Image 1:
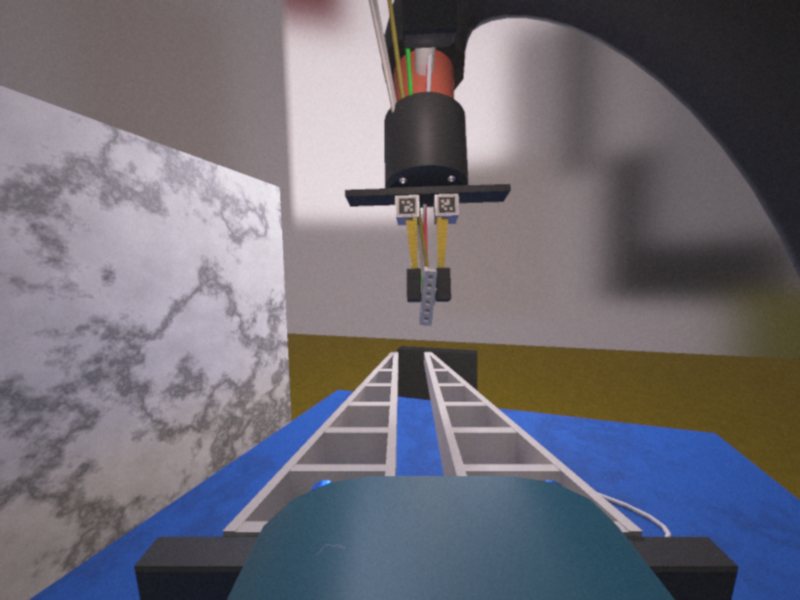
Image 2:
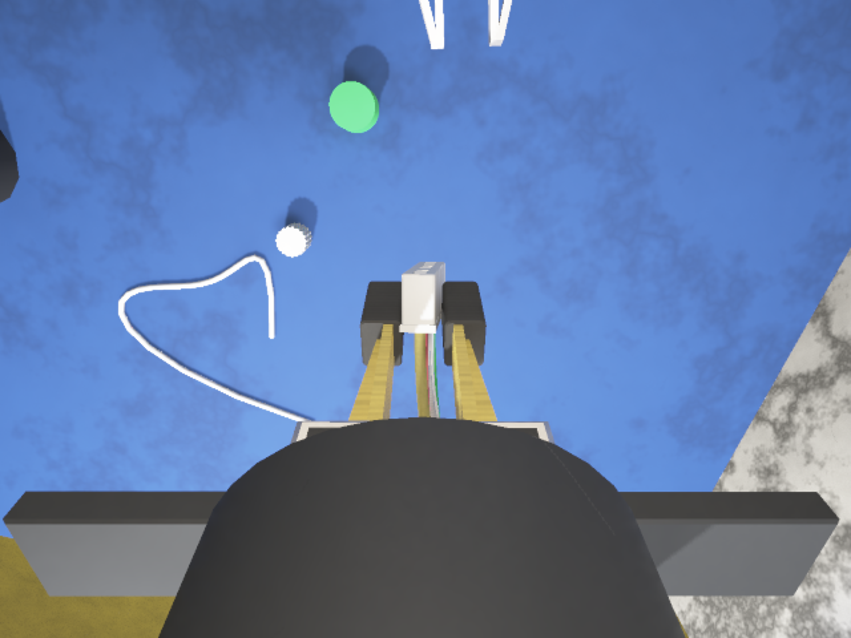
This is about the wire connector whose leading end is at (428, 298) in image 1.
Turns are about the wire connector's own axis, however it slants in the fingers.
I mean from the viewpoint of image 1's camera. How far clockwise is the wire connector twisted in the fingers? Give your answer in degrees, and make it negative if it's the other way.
6
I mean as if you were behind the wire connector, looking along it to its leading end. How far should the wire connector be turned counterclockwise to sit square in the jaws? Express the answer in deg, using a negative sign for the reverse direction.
-6
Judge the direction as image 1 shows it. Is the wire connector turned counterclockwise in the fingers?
no
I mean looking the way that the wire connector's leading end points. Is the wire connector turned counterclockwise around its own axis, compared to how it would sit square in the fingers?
yes
